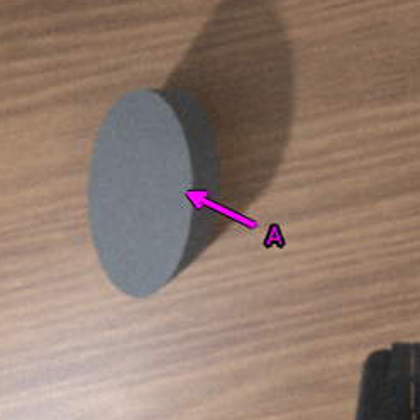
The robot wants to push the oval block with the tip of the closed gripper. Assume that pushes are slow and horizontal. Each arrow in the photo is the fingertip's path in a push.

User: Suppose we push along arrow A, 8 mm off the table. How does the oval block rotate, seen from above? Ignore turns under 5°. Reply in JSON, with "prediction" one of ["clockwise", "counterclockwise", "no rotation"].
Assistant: {"prediction": "no rotation"}
